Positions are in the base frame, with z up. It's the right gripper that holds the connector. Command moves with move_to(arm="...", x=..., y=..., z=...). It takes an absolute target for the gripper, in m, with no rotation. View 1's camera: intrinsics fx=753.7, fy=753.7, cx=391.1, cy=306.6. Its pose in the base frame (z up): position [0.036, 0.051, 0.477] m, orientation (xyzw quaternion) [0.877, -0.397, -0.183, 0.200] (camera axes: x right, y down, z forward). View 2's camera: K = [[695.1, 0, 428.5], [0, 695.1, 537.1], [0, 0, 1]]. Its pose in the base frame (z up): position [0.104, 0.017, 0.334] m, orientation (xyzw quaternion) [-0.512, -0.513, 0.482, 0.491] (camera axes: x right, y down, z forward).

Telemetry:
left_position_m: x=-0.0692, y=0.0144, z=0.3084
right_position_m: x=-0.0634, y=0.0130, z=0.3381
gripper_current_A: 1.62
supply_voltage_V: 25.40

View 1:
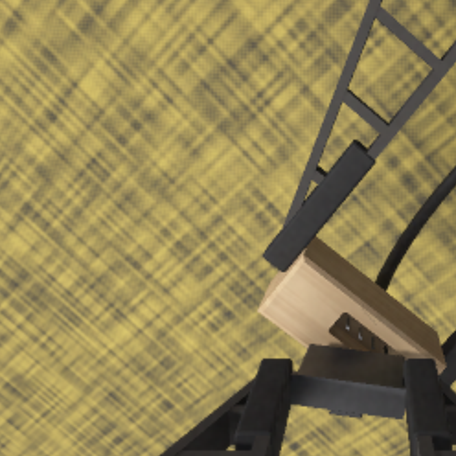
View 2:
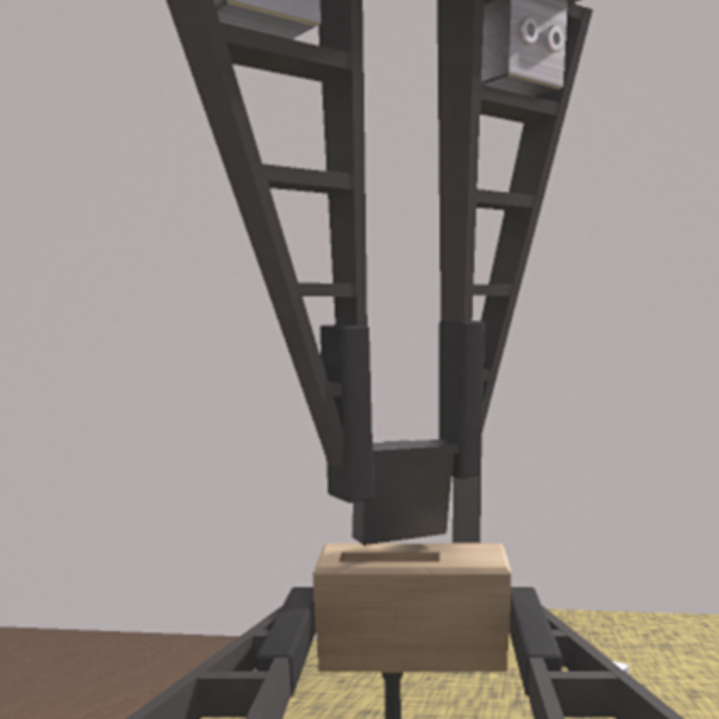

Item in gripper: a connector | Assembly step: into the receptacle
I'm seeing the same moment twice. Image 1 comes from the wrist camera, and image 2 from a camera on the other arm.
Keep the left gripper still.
move_to(arm="left", x=-0.0692, y=0.0144, z=0.3084)
